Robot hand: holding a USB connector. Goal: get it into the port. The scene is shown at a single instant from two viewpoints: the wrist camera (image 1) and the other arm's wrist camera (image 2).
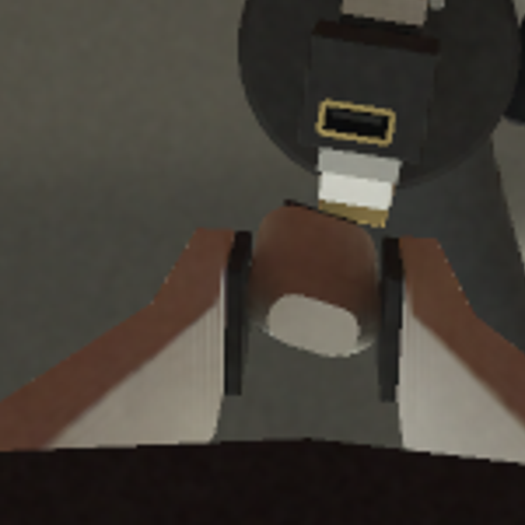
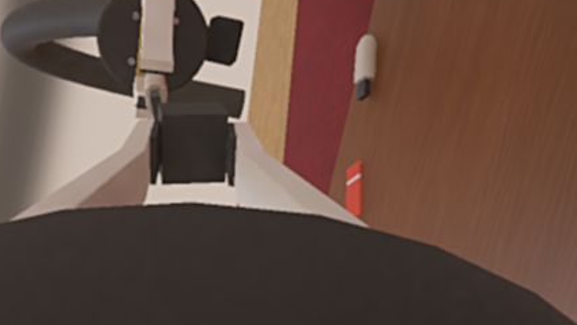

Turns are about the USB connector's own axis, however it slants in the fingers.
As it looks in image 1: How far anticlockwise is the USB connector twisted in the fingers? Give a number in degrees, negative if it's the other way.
-16

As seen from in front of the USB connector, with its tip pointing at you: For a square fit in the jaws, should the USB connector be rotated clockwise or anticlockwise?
Clockwise

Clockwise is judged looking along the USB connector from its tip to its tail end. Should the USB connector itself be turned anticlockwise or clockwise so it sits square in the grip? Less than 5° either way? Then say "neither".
Clockwise

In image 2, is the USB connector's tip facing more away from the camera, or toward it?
Toward

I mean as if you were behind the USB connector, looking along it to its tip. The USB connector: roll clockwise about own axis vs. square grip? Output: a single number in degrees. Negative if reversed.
16
